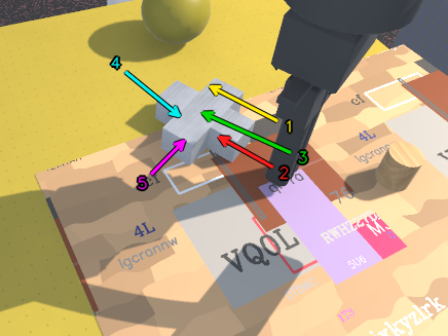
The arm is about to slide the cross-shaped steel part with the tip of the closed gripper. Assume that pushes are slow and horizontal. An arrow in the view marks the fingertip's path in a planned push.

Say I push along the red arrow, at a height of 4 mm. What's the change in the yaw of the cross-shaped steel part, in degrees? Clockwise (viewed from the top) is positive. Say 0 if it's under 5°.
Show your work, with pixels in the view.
The push goes from [271, 166] to [220, 137].
In the view, it goes mostly left.
The center of mass is at [203, 119]. Projected to the push's height, it's at [202, 126].
The push's line passes through the center of mass.
Pushing left, through the center of mass, slides it with almost no turn.
Answer: 0
